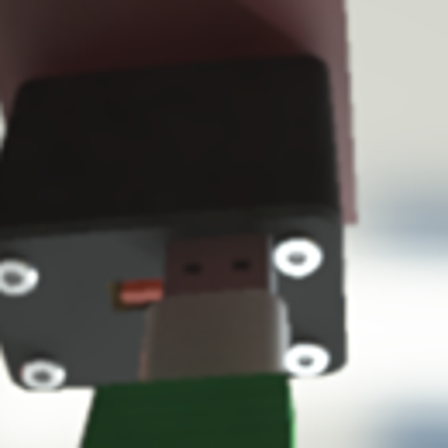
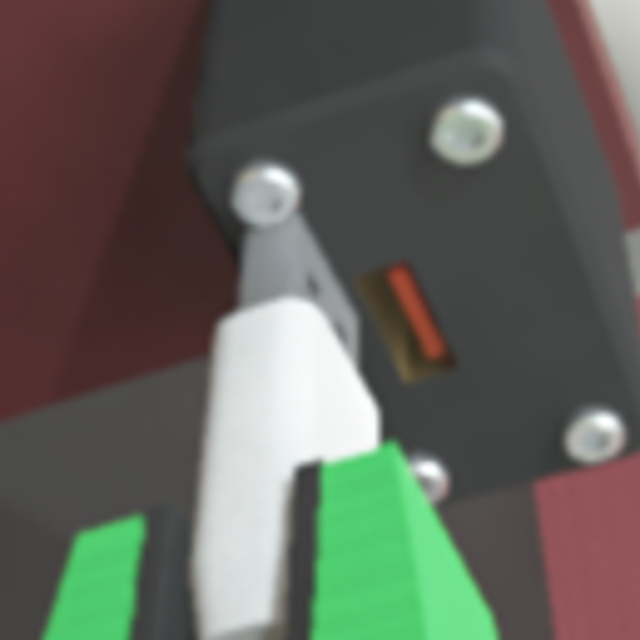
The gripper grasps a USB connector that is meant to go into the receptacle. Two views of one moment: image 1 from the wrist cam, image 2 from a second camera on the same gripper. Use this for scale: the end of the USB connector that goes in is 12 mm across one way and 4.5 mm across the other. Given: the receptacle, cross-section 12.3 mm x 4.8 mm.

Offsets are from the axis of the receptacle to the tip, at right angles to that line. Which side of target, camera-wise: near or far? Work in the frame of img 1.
Near.
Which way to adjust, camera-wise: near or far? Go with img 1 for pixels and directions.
Far.
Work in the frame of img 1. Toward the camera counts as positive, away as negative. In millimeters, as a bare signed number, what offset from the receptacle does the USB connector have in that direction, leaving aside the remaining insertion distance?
7.3
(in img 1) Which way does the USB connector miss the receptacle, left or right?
right
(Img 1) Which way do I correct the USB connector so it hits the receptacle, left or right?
left
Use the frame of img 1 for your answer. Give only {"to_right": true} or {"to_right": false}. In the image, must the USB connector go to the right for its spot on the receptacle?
{"to_right": false}
